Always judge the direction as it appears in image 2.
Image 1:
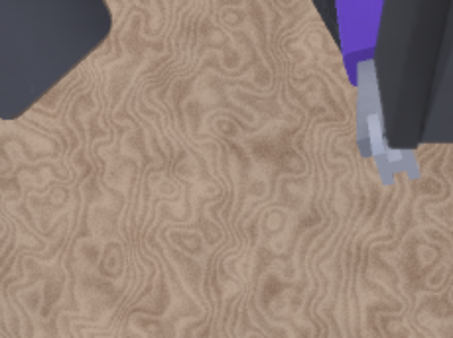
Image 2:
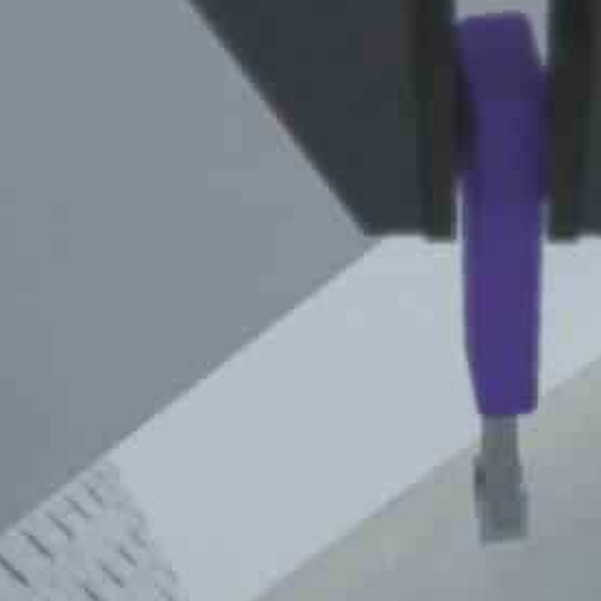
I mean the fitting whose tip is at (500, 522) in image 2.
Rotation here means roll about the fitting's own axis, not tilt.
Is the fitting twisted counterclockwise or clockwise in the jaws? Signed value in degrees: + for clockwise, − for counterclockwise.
-10.0
